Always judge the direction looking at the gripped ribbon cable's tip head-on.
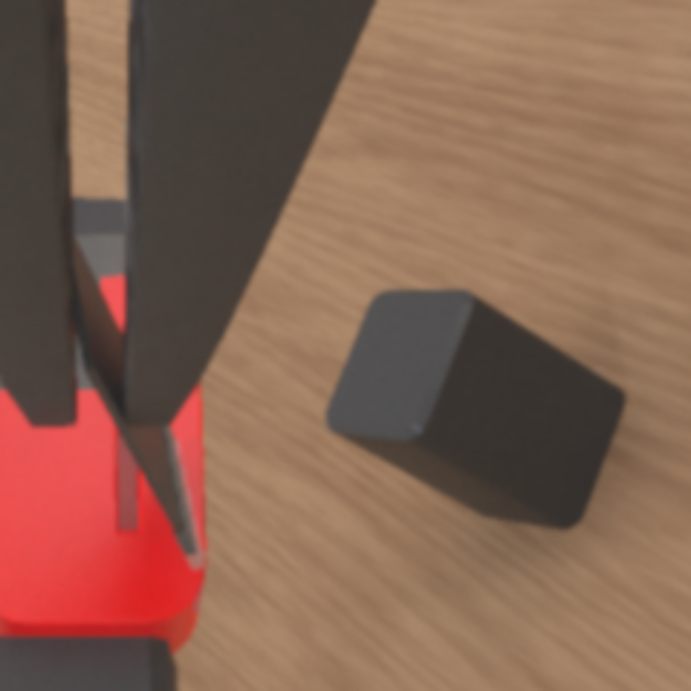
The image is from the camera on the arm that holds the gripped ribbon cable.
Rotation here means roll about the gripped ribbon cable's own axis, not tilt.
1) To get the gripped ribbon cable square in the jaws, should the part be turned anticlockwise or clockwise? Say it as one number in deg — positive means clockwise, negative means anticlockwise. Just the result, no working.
-10
